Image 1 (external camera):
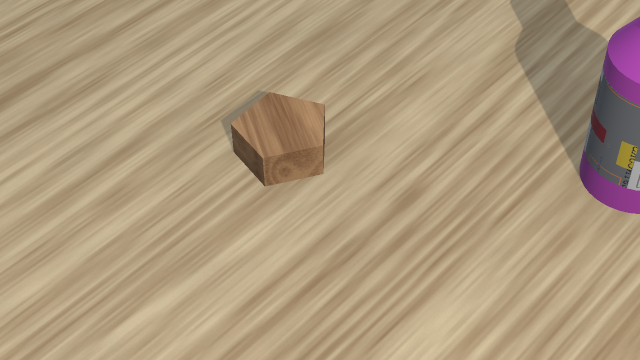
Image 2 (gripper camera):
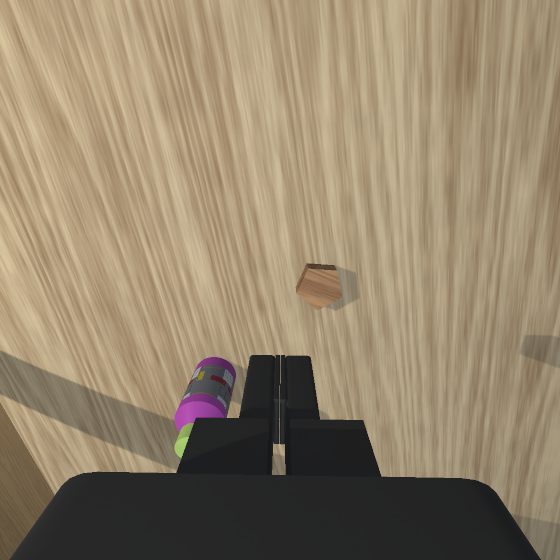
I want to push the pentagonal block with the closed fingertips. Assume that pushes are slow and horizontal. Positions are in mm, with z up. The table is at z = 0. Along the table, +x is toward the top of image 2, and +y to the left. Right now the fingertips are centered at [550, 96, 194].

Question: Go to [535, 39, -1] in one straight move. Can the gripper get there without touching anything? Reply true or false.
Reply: false
